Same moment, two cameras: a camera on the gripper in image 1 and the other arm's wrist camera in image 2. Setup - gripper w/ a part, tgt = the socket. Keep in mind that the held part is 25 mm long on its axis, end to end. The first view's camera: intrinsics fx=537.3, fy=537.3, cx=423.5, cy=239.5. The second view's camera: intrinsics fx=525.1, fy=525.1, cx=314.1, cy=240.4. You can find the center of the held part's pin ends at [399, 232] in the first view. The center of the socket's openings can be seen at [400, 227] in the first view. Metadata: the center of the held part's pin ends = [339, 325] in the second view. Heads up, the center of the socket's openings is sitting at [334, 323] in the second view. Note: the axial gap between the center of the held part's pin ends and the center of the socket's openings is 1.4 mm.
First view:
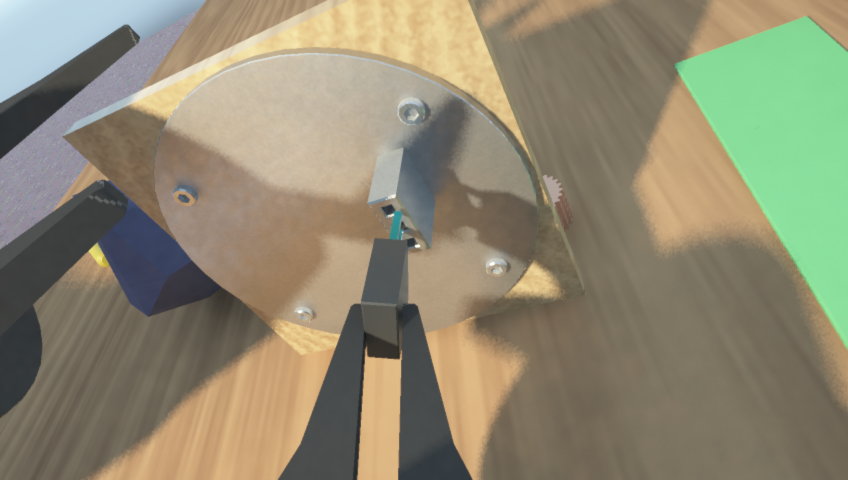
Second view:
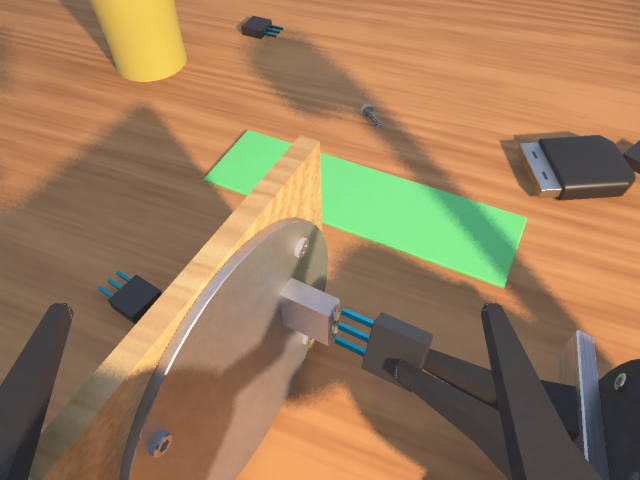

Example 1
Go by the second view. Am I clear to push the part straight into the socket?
Not yet. Twist the part 25° anticlockwise, as seen from its rear end. Then slide it straight in.
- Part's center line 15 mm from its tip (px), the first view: [389, 287]
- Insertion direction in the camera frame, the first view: [0.07, -0.71, 0.70]
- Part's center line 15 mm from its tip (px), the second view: [387, 347]
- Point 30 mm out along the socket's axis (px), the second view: [433, 369]
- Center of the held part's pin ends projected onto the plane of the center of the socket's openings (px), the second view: [334, 323]
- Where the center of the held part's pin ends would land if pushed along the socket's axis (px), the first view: [399, 227]
